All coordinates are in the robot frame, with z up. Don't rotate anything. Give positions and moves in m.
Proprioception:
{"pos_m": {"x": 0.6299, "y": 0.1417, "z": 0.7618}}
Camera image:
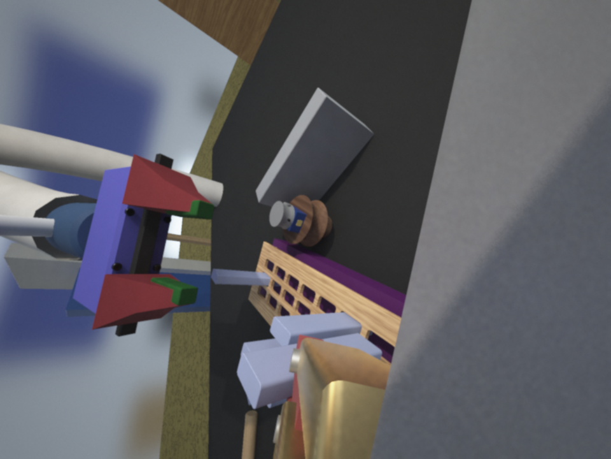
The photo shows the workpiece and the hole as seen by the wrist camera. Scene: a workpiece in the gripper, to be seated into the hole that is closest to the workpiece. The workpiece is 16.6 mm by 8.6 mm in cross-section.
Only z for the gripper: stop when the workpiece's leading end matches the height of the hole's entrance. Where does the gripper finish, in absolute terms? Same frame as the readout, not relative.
{"x": 0.6299, "y": 0.1417, "z": 0.7516}
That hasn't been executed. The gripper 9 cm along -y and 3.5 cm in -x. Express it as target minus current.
{"x": -0.0350, "y": -0.0900, "z": 0.0000}
